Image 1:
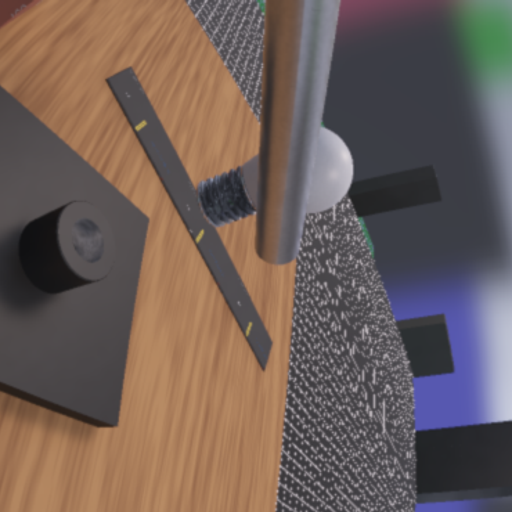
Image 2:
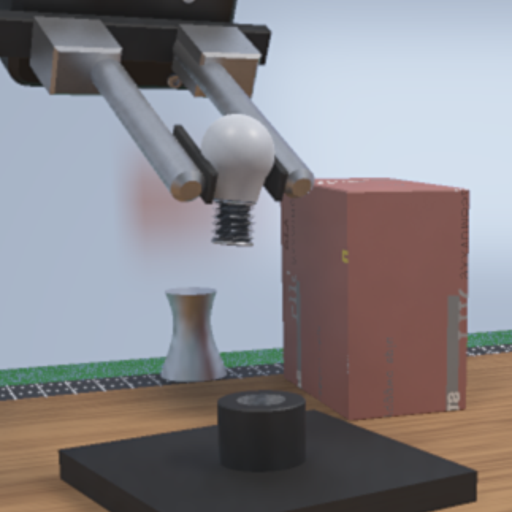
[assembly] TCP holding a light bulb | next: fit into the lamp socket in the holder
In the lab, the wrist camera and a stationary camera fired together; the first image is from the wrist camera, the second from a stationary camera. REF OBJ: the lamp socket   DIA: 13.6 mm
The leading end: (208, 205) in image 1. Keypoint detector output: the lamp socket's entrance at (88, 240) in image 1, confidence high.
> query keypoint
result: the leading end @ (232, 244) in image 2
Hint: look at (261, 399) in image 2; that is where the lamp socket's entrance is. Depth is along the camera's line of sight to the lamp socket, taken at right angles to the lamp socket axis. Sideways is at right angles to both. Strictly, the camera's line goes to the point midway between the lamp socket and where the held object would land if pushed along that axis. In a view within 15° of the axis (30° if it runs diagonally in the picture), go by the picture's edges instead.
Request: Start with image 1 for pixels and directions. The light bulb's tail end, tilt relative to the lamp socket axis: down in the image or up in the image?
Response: up
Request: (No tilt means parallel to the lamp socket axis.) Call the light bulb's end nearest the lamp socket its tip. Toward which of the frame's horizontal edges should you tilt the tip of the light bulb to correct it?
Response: Toward the top edge
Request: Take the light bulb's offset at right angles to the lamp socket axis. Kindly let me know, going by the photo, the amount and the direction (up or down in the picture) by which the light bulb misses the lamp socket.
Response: Down, 2 mm
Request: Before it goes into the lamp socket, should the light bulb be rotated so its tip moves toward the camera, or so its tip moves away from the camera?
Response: It should be rotated so its tip moves away from the camera.
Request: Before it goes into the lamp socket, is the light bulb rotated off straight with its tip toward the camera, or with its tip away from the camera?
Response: It's rotated with its tip toward the camera.
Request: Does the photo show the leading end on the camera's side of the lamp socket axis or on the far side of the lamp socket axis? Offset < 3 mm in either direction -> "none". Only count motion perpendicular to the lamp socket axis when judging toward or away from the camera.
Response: camera's side
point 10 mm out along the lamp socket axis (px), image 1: (113, 230)
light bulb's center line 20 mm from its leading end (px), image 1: (287, 175)
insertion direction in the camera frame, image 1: [-0.88, 0.13, 0.45]
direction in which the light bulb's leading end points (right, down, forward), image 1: [-0.89, 0.22, 0.41]
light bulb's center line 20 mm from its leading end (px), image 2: (236, 169)
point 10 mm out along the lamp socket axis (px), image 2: (260, 364)
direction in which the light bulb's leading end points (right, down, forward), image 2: [-0.09, 0.98, 0.19]
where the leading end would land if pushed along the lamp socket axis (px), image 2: (237, 399)
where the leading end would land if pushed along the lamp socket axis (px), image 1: (75, 250)
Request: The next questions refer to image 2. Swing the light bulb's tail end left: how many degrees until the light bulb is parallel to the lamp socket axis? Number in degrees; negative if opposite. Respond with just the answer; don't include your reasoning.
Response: 5
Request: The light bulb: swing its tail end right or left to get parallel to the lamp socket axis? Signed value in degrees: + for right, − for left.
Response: -5
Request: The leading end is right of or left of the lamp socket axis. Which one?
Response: left
